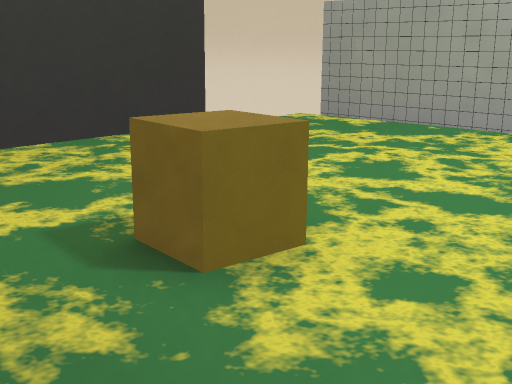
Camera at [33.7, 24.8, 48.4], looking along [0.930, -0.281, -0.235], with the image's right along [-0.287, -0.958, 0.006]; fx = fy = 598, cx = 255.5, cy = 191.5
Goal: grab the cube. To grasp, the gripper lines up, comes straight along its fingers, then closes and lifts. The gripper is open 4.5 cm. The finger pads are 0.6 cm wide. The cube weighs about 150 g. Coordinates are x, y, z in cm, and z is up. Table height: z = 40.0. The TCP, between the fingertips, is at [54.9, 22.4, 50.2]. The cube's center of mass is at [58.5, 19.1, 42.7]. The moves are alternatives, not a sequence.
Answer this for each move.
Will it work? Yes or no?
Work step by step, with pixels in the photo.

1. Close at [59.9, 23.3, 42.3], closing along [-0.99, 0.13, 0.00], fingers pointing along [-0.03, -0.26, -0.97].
Open fingertips: [120, 178] and [113, 202]
Their height above the table: 2.3 cm
Way in: clear.
Between the pads: nothing. They close 0.4 cm to the side of it.
Answer: No

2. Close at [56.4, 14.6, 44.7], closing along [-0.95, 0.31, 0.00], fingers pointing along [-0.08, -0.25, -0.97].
Open fingertips: [340, 148] and [329, 132]
Their height above the table: 4.7 cm
Way in: clear.
Between the pads: nothing. They close 0.5 cm to the side of it.
Answer: No
